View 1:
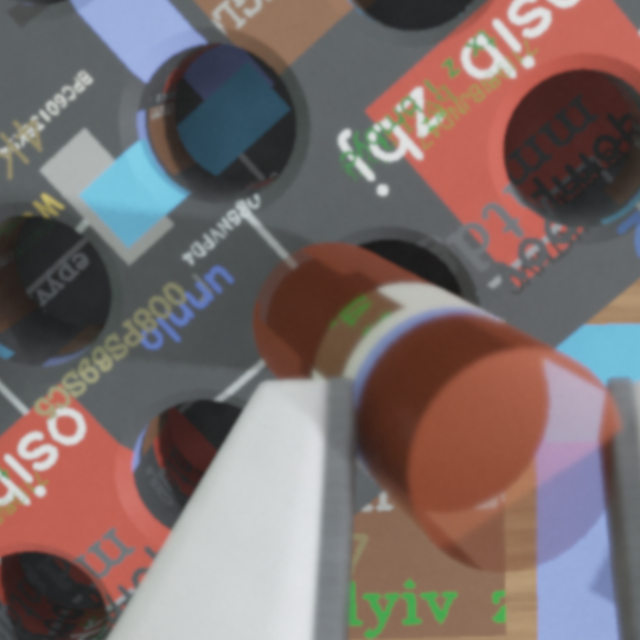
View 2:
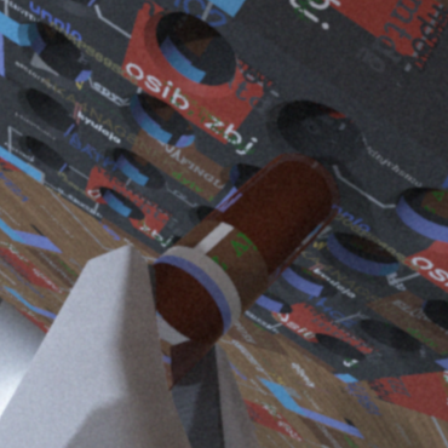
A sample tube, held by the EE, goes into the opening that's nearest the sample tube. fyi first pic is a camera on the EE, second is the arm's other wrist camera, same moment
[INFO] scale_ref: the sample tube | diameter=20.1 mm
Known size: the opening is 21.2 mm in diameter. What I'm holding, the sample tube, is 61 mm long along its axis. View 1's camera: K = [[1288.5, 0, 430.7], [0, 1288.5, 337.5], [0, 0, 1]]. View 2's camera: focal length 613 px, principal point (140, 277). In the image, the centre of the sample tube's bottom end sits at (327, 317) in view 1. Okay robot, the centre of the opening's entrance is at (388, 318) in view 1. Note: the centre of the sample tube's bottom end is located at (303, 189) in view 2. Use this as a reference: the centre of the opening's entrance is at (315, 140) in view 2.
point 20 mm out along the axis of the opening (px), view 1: (383, 353)
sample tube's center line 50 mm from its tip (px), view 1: (470, 425)
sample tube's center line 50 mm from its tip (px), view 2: (170, 315)
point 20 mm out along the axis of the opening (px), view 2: (276, 207)
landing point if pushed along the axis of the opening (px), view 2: (318, 162)
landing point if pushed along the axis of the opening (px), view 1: (332, 304)
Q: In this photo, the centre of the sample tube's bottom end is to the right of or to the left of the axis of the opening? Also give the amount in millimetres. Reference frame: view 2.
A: right, 3.1 mm
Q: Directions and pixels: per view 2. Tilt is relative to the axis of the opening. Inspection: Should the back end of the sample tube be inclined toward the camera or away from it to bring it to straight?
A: The back end should be inclined 16° away from the camera.
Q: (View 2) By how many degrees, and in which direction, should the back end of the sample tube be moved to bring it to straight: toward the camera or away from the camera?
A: 16°, away from the camera
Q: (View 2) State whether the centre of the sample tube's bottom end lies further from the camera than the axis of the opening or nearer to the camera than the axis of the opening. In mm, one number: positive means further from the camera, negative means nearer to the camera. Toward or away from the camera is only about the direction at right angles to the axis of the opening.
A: 7.2
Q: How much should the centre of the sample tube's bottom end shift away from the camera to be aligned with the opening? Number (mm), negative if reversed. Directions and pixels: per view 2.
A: -7.2
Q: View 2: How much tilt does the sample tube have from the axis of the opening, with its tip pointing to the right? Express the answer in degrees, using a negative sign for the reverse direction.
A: 12
